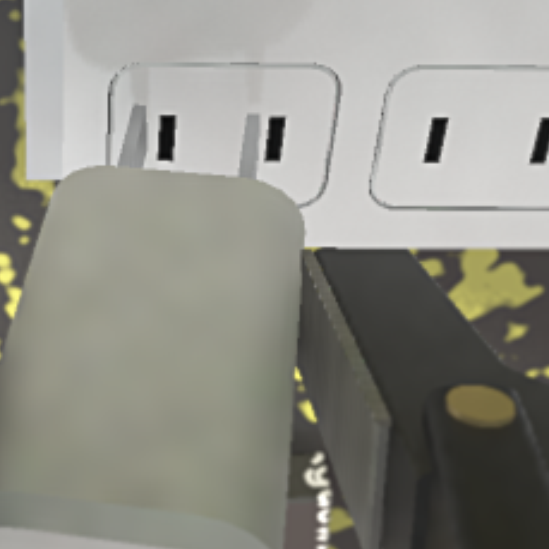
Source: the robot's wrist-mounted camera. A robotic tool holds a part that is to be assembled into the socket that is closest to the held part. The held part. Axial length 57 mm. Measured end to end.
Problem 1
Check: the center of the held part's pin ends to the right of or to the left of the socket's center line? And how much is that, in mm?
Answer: 2.6 mm left
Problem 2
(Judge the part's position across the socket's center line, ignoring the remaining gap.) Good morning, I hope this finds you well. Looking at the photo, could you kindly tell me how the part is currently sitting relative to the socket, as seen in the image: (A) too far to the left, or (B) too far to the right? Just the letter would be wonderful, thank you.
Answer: A
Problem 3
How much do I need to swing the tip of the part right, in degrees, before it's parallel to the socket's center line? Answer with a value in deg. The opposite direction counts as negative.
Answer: -11
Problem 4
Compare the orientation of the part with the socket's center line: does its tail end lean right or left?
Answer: Left
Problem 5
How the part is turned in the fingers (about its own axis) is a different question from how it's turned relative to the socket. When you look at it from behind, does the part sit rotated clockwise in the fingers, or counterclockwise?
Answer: counterclockwise
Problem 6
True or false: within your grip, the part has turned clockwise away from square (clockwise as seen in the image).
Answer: False
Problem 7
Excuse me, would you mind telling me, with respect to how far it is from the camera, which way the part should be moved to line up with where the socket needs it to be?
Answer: Farther from the camera
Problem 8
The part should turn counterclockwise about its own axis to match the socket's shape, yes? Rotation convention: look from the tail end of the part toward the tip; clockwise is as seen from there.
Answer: No
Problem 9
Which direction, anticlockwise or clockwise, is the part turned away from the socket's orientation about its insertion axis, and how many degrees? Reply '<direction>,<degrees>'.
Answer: anticlockwise,3
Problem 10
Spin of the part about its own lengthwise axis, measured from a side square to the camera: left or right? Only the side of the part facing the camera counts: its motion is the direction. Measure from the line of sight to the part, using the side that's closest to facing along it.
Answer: Left
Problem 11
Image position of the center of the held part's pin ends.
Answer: [196, 129]
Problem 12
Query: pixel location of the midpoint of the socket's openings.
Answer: [220, 138]
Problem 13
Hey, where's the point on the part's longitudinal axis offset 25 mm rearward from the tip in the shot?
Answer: [166, 288]
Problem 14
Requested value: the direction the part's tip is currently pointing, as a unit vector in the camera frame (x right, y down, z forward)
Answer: [0.18, -0.57, 0.80]
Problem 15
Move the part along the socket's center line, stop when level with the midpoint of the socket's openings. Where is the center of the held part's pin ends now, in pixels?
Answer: [194, 111]
